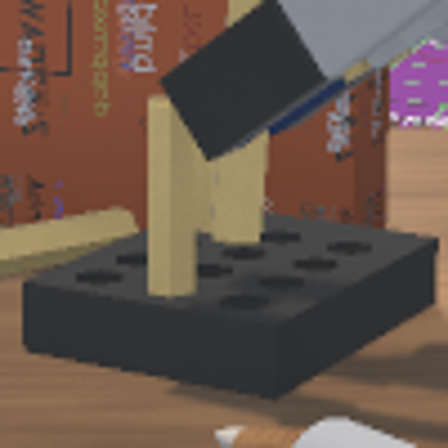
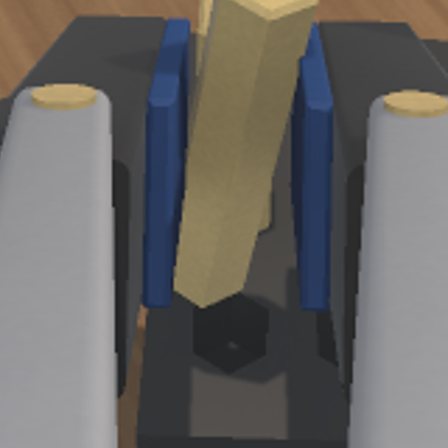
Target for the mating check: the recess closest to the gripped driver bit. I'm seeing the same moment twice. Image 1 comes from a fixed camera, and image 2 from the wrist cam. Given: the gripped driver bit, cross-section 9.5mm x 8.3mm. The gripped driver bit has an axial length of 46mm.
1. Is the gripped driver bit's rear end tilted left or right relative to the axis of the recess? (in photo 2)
Right

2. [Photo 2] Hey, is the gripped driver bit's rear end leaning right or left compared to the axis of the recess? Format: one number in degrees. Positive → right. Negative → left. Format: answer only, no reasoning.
7

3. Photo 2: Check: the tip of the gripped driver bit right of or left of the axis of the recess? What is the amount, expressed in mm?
3.0 mm left

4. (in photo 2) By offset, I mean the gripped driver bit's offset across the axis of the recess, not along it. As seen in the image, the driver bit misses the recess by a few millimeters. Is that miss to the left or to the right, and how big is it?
To the left, 3.0 mm

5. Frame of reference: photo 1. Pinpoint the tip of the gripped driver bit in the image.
(235, 241)

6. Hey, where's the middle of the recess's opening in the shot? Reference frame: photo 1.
(244, 301)

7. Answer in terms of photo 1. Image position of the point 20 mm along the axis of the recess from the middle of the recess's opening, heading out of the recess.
(245, 190)

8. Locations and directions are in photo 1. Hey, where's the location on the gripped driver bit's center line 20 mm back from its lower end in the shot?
(244, 126)

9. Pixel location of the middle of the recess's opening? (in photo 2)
(230, 330)

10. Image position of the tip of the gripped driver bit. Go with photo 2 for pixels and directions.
(203, 267)

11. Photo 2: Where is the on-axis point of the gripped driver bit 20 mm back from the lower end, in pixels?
(229, 153)

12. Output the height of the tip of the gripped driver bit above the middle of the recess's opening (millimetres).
11.7

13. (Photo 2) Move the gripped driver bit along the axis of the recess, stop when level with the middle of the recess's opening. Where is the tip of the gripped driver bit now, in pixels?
(203, 327)

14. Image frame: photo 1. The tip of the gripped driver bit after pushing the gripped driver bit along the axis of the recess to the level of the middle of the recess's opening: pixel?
(235, 305)

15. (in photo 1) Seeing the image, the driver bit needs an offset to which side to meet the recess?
The right

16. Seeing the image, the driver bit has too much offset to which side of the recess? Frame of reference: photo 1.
The left
